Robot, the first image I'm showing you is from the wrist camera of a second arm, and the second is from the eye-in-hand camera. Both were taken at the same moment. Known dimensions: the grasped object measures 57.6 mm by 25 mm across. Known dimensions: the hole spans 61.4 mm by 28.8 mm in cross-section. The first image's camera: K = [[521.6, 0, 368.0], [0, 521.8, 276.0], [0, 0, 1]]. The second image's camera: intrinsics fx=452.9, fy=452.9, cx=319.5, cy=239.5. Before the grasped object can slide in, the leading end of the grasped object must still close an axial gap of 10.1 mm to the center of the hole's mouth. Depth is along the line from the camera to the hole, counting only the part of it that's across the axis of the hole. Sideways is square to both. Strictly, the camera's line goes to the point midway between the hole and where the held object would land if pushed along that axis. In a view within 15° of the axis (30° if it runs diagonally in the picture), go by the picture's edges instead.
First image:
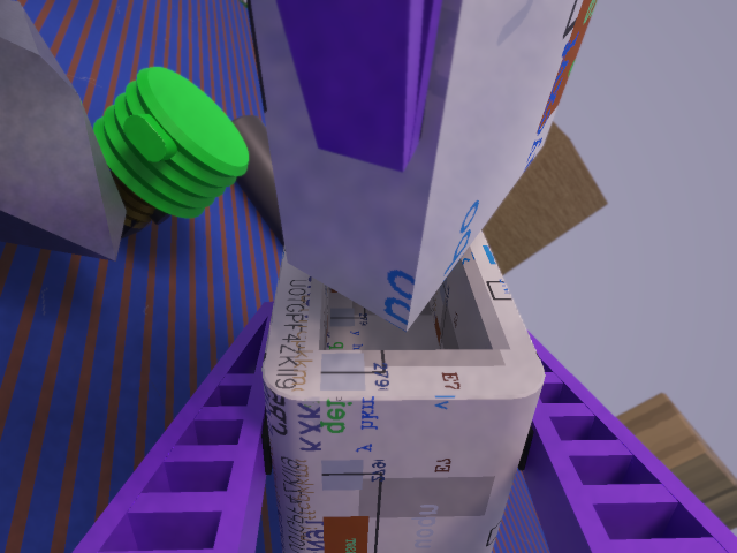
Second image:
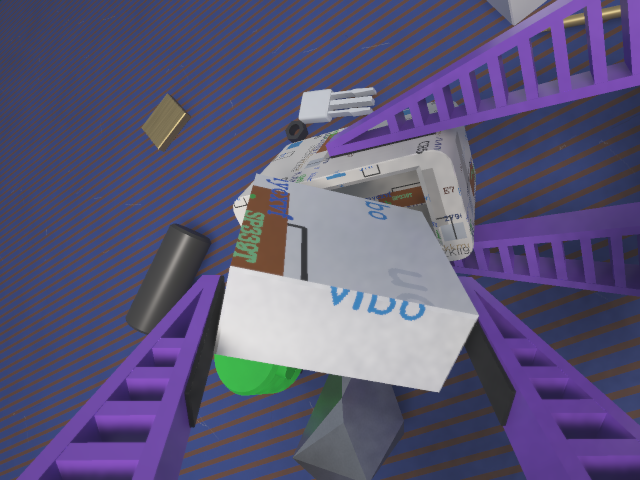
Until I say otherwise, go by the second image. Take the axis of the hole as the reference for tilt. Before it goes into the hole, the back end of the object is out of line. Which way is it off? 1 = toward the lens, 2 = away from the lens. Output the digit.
1
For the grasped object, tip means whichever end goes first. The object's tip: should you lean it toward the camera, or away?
toward
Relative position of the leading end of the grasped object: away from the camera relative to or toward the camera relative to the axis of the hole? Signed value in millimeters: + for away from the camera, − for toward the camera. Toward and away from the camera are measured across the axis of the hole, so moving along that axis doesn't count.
-4.6
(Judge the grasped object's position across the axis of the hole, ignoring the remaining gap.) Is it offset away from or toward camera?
Toward
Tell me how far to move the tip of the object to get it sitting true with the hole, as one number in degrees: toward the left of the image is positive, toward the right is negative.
-15°
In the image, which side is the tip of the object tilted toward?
Left
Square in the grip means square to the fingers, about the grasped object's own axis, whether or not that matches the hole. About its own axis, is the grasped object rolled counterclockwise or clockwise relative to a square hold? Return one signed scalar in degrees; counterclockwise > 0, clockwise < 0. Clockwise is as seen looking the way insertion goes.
-13
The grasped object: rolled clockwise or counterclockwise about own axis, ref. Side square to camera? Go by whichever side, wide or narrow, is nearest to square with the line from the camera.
clockwise
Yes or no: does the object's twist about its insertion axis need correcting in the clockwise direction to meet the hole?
No
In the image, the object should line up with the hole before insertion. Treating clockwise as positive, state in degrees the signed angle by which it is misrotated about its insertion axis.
+36°
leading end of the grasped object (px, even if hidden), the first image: [427, 200]
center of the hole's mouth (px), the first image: [392, 244]
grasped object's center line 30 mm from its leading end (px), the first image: [451, 62]
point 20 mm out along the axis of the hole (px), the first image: [398, 153]
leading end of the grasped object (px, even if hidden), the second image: [331, 224]
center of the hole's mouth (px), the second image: [345, 225]
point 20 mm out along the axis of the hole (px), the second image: [330, 255]
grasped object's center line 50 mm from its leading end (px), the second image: [341, 311]
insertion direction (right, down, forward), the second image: [0.29, -0.54, 0.79]
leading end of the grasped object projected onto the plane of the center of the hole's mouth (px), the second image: [338, 210]
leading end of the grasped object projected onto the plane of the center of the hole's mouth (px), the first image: [423, 244]
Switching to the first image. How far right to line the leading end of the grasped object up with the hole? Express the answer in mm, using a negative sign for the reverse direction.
-6.4
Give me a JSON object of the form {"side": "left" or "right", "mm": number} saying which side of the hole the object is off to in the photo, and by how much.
{"side": "right", "mm": 6.4}
